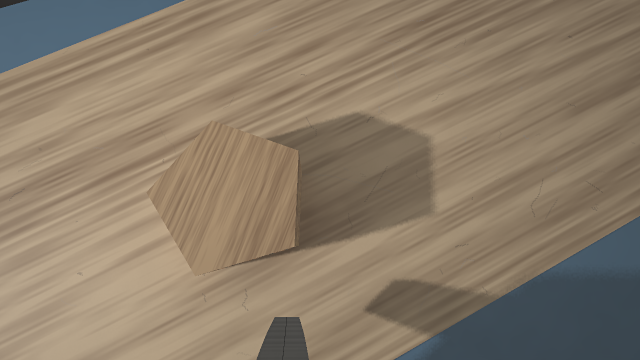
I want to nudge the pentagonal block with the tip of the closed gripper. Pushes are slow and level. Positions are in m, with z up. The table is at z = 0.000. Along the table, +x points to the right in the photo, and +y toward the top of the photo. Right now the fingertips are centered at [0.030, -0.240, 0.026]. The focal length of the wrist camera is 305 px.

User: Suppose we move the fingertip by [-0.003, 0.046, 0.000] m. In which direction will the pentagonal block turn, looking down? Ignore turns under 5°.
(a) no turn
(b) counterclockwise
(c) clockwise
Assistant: b
